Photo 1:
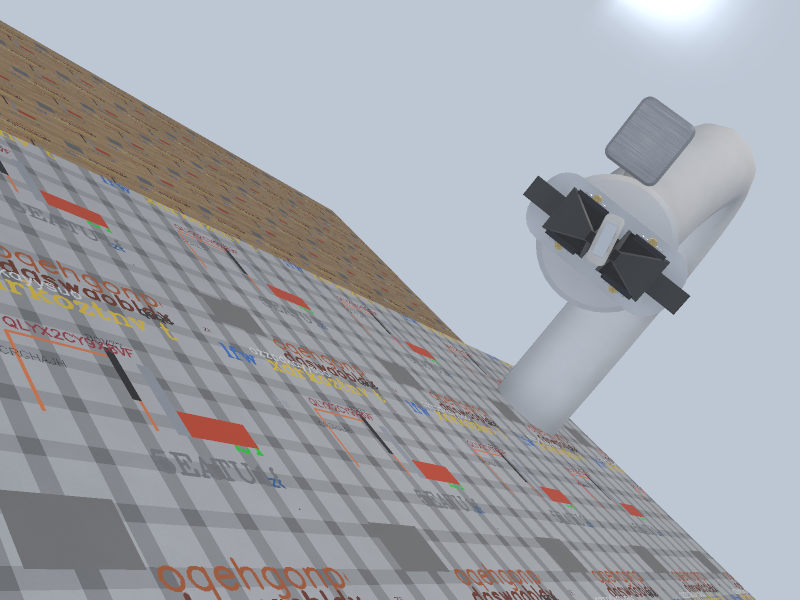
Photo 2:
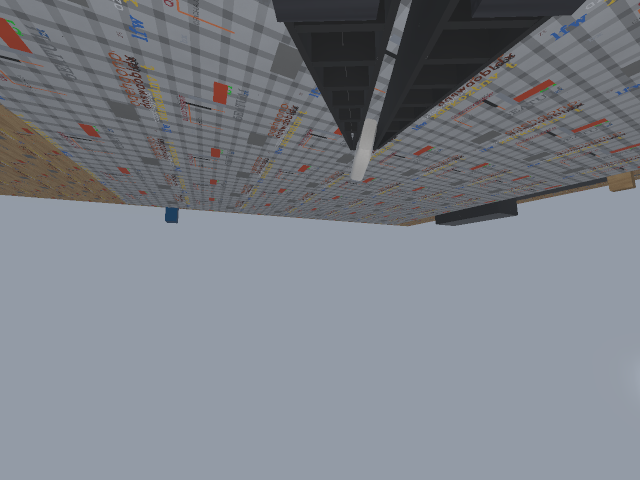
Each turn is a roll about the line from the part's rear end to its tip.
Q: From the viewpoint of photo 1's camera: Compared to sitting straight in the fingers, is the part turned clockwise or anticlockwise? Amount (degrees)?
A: Anticlockwise, 13.8 degrees
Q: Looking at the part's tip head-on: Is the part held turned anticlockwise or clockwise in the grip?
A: Anticlockwise
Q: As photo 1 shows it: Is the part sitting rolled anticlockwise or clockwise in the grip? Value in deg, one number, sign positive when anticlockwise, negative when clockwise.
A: +13.8
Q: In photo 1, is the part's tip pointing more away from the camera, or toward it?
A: Toward
